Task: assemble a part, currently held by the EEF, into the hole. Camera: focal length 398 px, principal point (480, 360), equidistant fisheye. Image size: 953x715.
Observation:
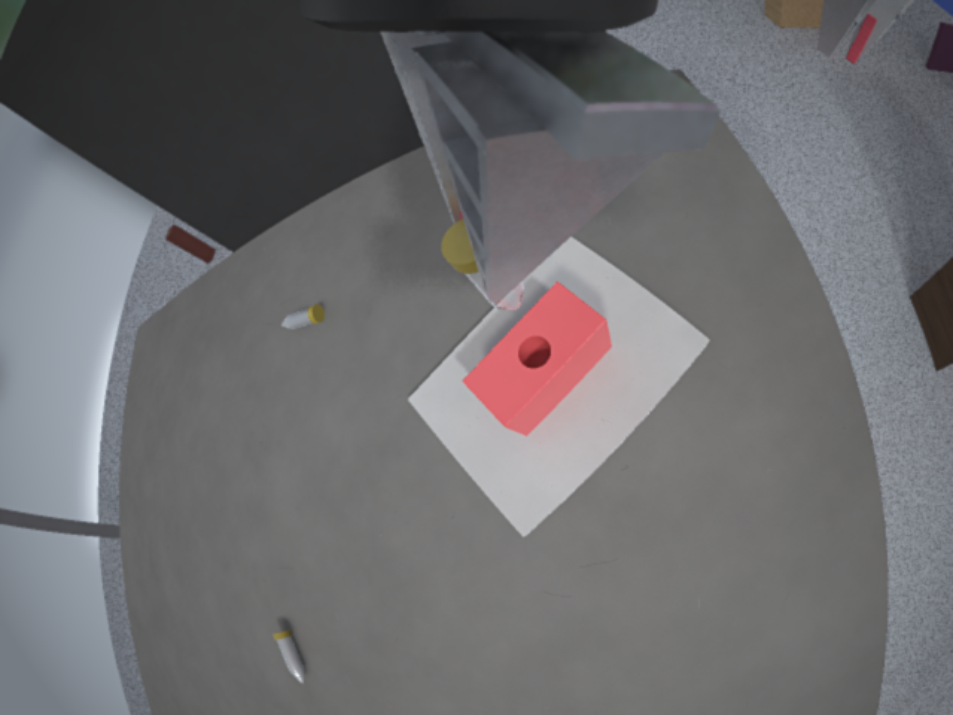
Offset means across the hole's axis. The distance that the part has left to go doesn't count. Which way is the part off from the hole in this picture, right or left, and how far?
Right, 4 mm

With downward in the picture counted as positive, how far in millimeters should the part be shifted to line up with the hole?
+3 mm

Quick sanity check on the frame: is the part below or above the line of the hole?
Above
